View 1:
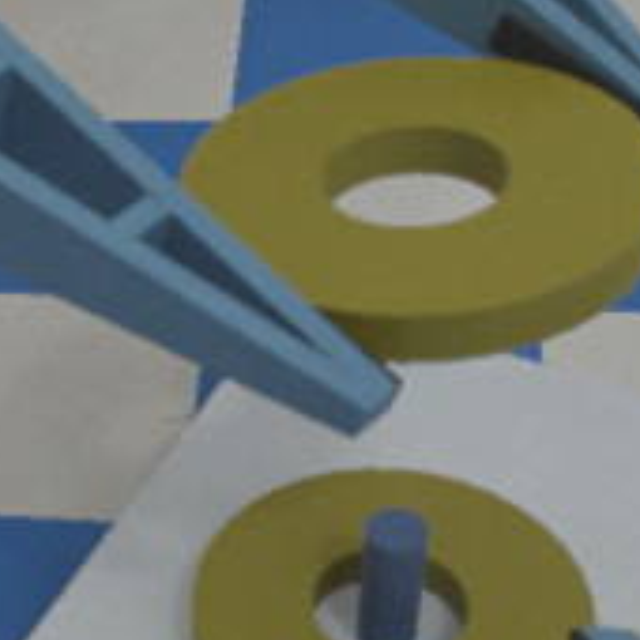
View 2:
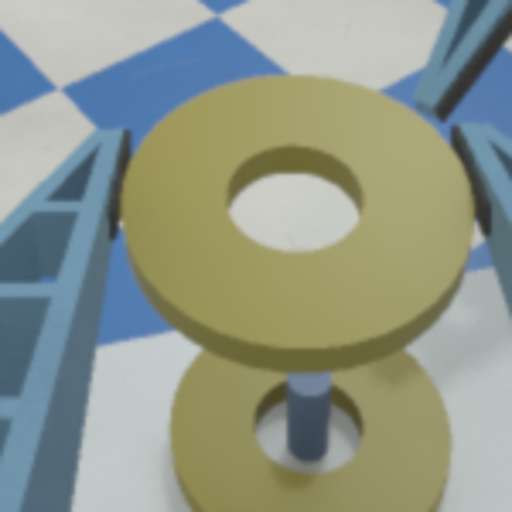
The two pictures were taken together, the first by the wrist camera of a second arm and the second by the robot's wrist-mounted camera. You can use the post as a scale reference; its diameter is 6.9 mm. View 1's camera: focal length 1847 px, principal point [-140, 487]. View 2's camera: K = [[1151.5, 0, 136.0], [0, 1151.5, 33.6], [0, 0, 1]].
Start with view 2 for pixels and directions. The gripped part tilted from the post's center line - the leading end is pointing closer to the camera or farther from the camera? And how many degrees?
farther, 4°

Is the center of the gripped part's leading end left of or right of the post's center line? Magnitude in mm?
left, 2.6 mm

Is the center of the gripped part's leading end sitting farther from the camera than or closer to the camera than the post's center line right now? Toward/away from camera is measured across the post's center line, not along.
closer
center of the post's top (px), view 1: [397, 529]
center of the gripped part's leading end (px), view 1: [413, 223]
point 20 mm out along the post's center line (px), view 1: [411, 396]
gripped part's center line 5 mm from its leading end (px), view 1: [413, 180]
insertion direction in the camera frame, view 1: [0.13, 0.71, 0.69]
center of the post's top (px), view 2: [309, 377]
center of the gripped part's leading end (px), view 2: [293, 223]
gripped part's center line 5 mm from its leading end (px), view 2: [294, 199]
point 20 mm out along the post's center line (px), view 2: [311, 293]
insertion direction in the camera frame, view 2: [0.08, 0.79, 0.61]
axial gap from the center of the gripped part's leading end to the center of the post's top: 38.7 mm
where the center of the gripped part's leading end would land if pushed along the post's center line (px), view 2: [291, 398]
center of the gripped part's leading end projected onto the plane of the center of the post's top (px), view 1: [385, 500]
